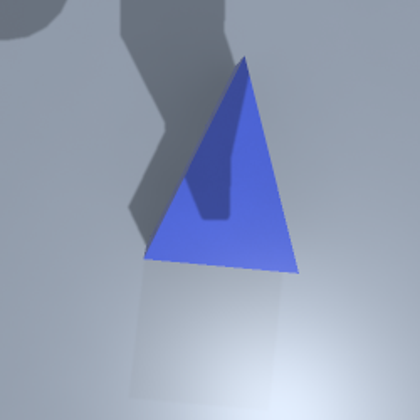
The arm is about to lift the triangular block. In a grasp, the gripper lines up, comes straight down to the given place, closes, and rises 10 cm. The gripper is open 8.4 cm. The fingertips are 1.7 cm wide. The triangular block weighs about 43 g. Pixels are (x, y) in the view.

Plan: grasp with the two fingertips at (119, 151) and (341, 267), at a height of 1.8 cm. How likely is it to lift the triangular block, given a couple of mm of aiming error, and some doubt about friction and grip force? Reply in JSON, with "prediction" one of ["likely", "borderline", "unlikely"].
{"prediction": "likely"}
